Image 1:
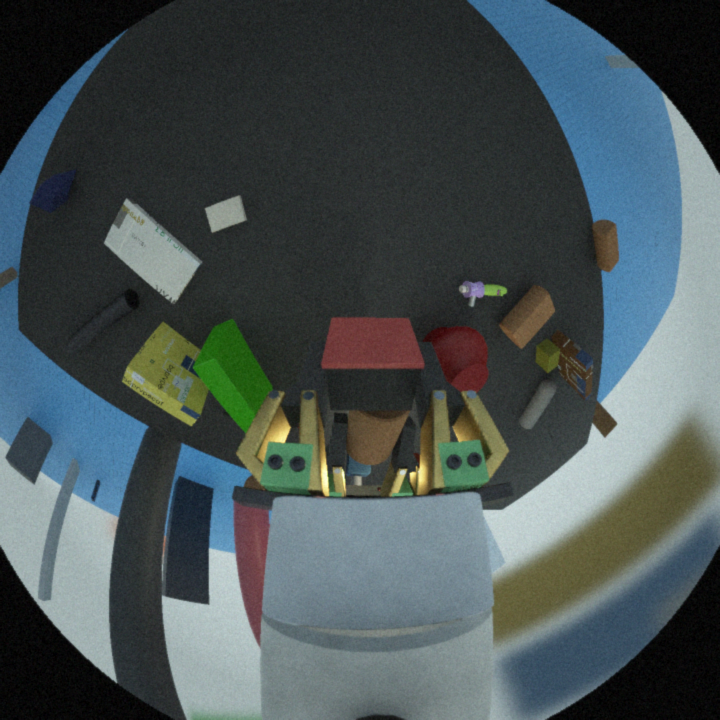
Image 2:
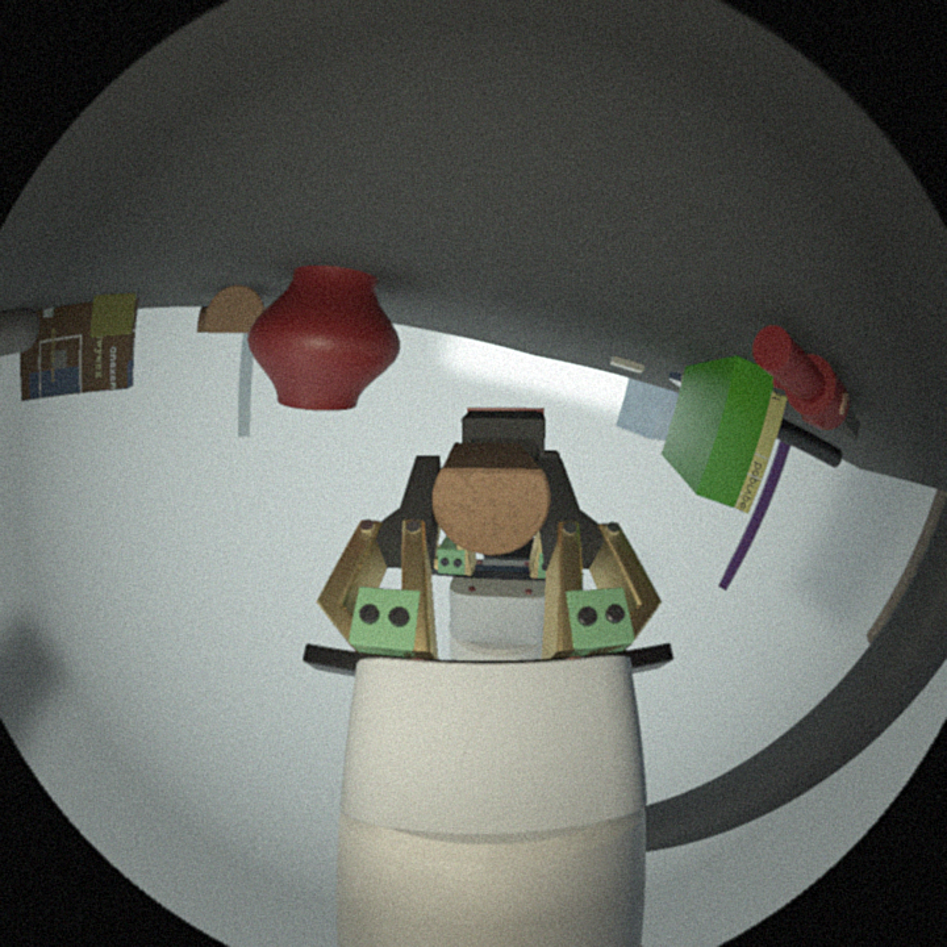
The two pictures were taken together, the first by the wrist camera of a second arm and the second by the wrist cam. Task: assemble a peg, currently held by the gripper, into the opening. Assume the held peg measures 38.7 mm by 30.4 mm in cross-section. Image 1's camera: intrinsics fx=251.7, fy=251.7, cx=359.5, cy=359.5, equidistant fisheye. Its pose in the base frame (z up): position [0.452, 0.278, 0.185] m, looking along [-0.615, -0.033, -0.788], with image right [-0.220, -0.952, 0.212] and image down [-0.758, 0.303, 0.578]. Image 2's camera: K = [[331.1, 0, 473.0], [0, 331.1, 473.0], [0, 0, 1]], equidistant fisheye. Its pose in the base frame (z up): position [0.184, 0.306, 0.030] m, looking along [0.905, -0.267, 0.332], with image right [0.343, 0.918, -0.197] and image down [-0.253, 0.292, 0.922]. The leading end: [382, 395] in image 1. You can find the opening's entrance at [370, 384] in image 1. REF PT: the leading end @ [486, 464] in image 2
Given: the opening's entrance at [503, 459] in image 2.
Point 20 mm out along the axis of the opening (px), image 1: [369, 407]
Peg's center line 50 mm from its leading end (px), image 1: [370, 437]
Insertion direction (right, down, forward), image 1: [0.00, -0.81, -0.58]
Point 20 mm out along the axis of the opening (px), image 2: [501, 471]
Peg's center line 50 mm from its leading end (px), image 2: [490, 492]
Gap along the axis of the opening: 9.0 mm
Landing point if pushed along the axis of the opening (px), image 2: [487, 459]
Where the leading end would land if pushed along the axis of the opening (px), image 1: [383, 384]
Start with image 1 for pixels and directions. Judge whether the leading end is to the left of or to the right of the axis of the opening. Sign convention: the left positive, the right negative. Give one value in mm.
-8.1
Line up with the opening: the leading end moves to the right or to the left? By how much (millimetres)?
Left, 8.1 mm
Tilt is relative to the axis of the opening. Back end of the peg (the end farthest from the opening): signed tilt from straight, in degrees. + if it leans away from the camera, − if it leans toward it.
5°
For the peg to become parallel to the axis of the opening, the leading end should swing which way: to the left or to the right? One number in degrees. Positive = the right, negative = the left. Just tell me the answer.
-7
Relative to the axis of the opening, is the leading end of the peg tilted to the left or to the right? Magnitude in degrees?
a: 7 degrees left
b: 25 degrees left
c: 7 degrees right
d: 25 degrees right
c
